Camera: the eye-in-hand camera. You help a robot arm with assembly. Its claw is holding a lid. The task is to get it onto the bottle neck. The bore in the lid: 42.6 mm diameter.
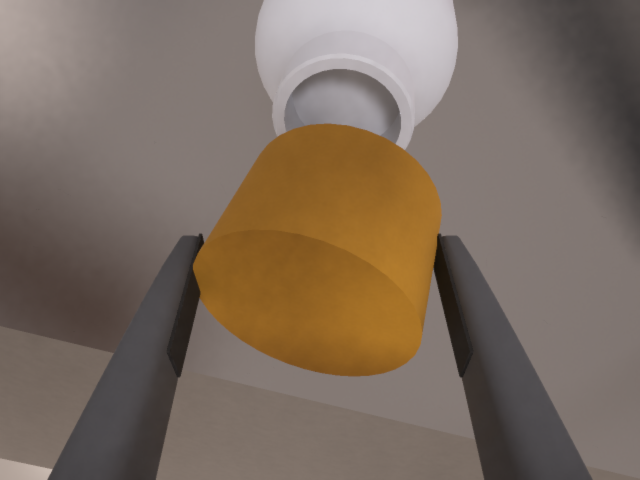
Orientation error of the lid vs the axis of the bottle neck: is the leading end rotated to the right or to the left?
Right

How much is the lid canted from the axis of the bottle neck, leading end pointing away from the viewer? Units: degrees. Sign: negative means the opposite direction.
-1

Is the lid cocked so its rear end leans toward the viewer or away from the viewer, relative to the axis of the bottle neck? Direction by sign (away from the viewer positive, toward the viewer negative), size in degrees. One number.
1

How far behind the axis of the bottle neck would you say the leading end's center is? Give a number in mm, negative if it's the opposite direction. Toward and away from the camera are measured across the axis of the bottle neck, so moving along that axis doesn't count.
-0.6
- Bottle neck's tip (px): (341, 124)
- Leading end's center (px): (342, 207)
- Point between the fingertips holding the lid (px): (320, 246)
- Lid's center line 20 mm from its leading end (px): (319, 269)
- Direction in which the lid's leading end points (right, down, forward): [0.28, -0.71, 0.64]
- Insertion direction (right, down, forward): [0.13, -0.73, 0.67]
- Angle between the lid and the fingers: 17 degrees
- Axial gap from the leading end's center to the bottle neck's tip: 35.2 mm
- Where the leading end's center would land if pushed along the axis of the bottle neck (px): (354, 124)
